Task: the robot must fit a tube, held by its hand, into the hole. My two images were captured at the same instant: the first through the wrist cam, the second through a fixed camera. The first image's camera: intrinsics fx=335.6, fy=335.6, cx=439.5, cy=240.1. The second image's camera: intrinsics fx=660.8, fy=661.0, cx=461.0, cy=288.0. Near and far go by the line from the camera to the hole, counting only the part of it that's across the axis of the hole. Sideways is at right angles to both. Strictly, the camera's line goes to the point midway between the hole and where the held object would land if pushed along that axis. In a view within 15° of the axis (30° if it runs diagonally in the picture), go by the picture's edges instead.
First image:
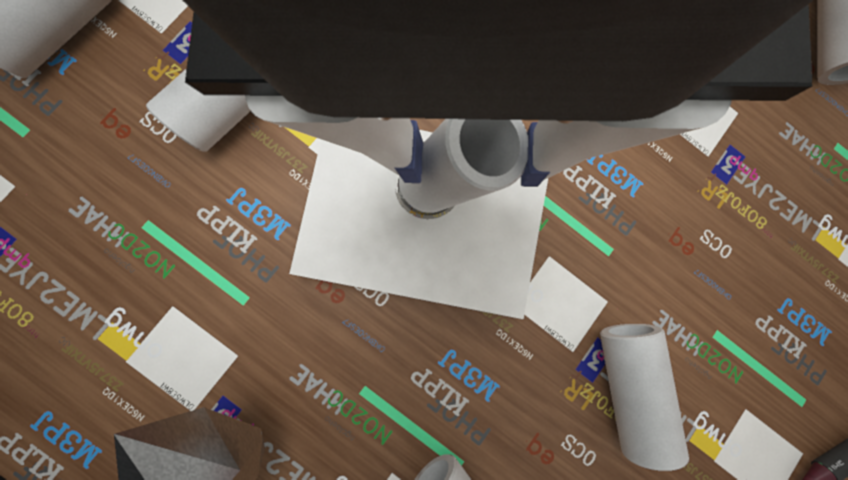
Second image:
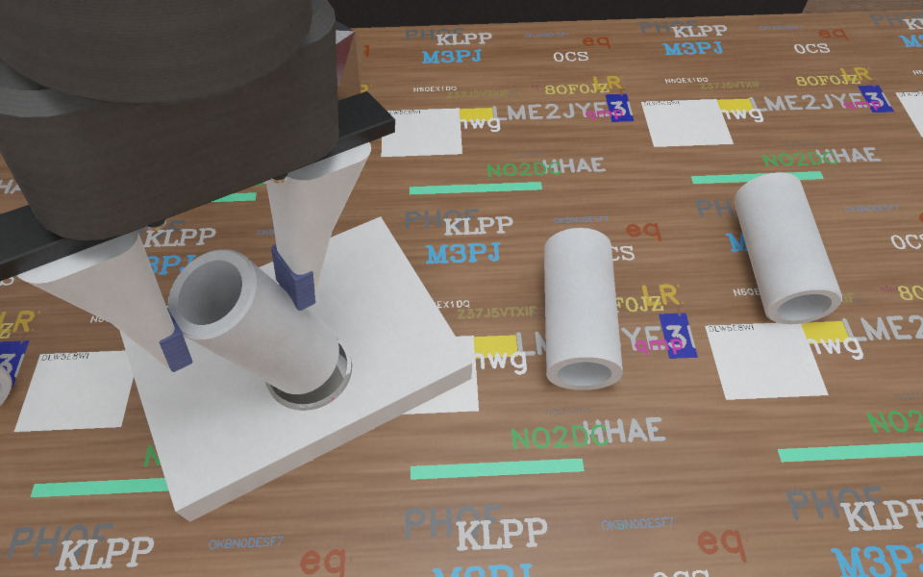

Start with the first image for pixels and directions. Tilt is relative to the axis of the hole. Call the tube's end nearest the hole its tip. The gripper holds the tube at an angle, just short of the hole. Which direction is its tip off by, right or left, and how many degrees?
Left, 16 degrees
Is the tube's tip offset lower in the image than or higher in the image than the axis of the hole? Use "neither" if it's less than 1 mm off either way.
neither
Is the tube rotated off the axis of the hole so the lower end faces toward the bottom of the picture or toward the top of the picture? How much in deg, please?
up, 2°
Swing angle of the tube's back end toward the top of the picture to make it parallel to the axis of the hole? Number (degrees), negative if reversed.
2
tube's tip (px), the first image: (428, 182)
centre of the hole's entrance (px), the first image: (428, 185)
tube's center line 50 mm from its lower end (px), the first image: (468, 156)
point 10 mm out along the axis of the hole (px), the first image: (428, 180)
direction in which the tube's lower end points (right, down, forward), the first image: [-0.34, 0.03, 0.94]
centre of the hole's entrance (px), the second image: (307, 367)
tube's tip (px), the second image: (302, 356)
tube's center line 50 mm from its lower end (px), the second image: (239, 312)
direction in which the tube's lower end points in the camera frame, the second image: [0.23, 0.40, 0.89]
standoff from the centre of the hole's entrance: 9 mm
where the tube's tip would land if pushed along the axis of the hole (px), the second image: (307, 366)
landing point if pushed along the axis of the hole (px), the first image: (428, 186)
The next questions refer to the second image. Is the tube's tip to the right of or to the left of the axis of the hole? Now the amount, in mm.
0 mm
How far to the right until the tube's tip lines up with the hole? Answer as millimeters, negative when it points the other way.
0
